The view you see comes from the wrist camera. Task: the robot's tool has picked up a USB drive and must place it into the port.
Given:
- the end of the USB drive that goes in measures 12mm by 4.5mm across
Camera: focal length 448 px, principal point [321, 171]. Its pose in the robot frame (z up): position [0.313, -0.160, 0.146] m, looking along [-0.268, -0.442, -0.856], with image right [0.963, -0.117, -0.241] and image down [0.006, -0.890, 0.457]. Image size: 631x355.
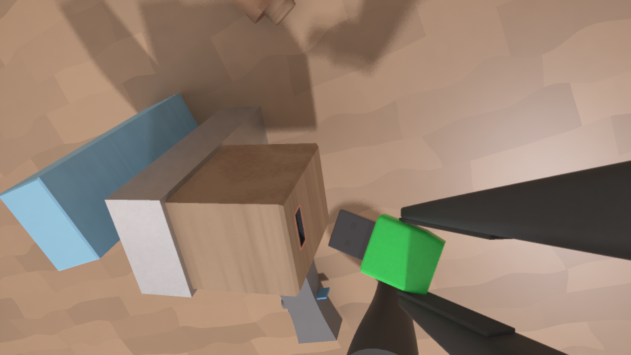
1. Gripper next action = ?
Tilt the USB drive's tail end 20 deg toward the top of the picture, pivoting on its leading end. Twist it 29 deg anticlockwise, as seen from its tail end. Move the USB drive 2 mm away from the viewer. Then guide it straight in.
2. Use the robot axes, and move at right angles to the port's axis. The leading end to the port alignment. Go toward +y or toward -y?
-y
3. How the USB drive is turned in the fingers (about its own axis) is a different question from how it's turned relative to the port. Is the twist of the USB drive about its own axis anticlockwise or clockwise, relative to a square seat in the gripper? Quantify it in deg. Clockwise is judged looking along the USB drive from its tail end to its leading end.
Clockwise, 1 deg
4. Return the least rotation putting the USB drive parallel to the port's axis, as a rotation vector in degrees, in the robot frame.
[0, 12, 15]
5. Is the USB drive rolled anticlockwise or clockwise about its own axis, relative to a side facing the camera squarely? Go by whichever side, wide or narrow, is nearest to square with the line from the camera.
Anticlockwise
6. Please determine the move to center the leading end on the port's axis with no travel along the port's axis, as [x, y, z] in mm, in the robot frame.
[0.0, -1.3, -1.1]
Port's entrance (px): [300, 227]
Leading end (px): [335, 227]
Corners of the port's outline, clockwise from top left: [299, 206], [305, 239], [301, 248], [294, 214]
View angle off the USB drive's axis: 75 deg
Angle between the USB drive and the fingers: 50 deg
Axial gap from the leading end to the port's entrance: 12 mm
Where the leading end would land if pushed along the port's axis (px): [298, 225]
